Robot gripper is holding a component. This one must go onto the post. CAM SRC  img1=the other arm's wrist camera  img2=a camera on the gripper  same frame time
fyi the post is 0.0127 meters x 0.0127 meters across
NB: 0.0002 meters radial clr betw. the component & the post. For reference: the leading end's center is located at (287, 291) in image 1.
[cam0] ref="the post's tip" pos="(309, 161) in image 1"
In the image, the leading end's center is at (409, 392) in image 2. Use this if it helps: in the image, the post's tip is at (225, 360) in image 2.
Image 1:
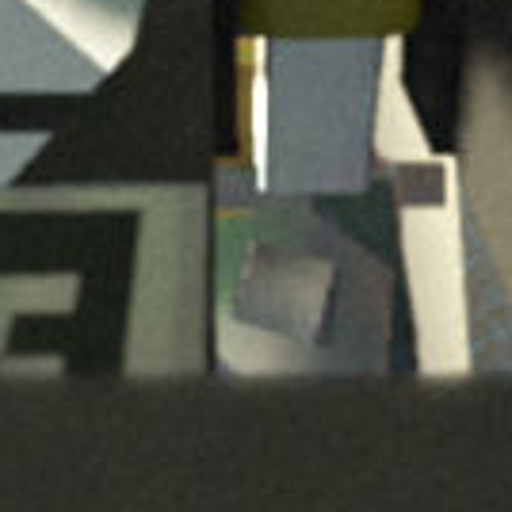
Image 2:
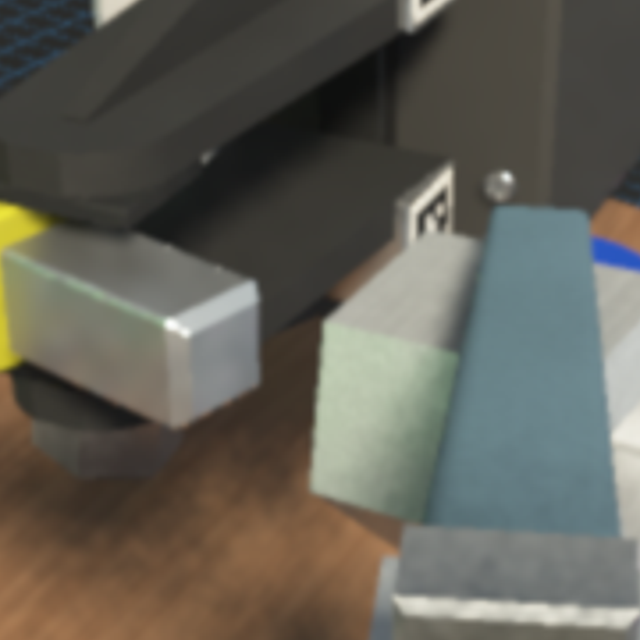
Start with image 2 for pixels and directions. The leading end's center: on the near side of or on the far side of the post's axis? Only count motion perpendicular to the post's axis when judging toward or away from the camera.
far side

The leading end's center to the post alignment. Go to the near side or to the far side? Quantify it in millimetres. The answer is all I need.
near side, 1.9 mm

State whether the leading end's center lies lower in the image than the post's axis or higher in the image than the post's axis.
higher

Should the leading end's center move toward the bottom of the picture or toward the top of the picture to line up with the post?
down

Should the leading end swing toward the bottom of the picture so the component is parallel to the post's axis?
no

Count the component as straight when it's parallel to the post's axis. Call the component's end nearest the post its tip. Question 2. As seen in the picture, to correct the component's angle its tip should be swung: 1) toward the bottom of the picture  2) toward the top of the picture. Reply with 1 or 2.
2

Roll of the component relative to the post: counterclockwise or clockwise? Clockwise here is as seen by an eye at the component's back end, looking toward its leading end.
counterclockwise

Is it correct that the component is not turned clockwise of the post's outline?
Yes

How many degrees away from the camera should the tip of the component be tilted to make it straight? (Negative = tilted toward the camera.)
-4°

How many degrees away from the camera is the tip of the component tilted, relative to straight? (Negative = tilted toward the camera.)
4°
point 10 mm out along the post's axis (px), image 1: (305, 214)
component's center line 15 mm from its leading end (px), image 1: (269, 356)
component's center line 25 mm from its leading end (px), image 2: (625, 447)
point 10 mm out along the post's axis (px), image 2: (299, 392)
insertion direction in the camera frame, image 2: [-0.82, -0.35, 0.46]
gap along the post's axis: 20.5 mm
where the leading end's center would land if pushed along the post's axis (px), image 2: (253, 325)
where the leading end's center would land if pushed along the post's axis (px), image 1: (293, 187)

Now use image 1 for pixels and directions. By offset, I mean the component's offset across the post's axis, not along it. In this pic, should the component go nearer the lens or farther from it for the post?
Farther

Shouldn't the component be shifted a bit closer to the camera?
No
